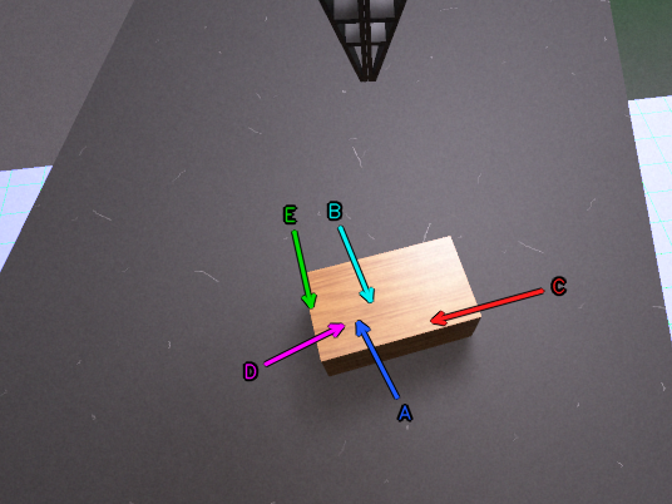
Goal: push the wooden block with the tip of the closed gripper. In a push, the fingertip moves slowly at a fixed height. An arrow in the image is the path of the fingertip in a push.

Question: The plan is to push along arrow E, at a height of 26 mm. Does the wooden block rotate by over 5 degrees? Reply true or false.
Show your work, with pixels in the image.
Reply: The push goes from [294, 232] to [311, 306].
In the image, it goes mostly down.
The center of mass is at [389, 306]. Projected to the push's height, it's at [389, 301].
The push's line passes left of the center of mass.
Pushing down, left of the center of mass, turns it counterclockwise.
Answer: true
